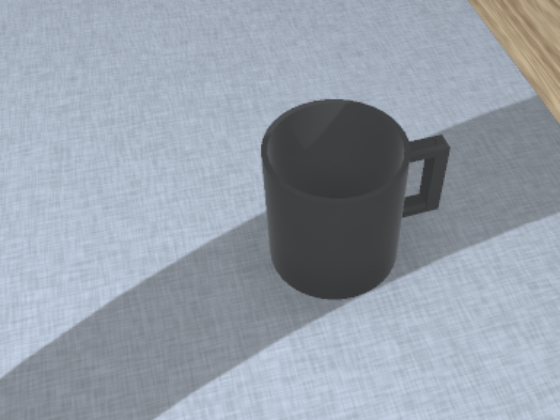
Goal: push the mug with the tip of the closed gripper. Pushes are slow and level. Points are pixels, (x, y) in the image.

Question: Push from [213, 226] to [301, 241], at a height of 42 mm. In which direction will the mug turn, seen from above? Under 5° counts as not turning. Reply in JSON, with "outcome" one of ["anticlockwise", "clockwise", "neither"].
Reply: {"outcome": "anticlockwise"}
